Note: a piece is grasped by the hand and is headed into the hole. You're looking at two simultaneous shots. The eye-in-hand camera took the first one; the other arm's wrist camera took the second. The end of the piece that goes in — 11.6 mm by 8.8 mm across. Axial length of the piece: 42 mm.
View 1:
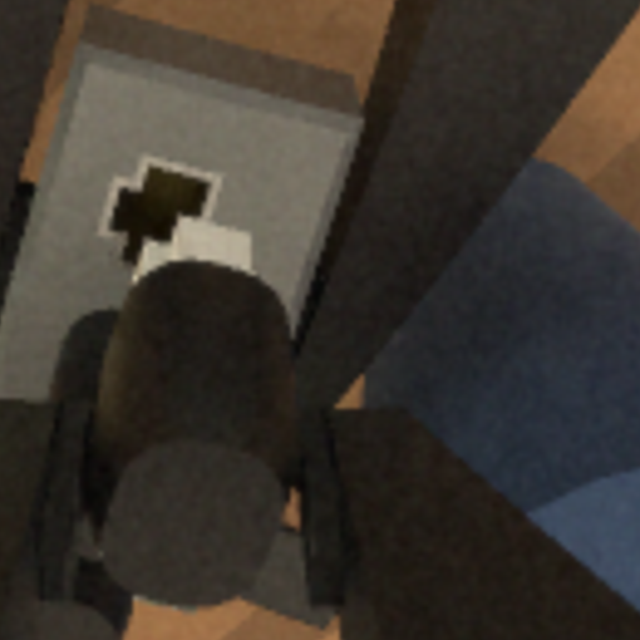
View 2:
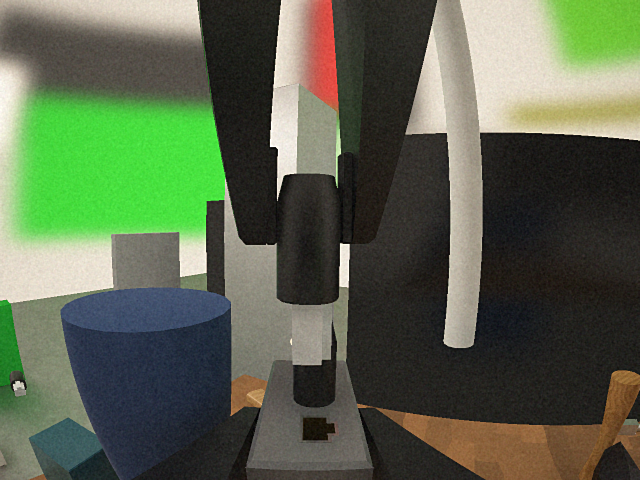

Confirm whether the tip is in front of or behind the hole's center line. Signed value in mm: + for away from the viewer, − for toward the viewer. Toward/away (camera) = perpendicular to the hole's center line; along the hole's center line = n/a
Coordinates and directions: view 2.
-6.3
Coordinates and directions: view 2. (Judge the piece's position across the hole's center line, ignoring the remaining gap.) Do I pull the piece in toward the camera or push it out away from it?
Push it out away from the camera, 6.3 mm.
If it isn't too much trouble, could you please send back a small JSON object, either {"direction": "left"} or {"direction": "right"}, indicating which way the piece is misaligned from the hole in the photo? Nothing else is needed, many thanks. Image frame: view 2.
{"direction": "left"}
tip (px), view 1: (196, 277)
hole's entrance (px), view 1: (165, 221)
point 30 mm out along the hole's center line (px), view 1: (155, 345)
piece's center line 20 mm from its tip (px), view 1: (194, 378)
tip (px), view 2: (307, 355)
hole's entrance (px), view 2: (315, 428)
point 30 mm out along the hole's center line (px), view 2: (315, 334)
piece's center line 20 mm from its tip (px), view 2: (308, 275)
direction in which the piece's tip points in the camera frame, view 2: [-0.01, 1.00, 0.05]
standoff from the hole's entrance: 26.5 mm
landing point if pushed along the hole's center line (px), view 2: (307, 441)
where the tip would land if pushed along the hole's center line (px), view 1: (199, 176)
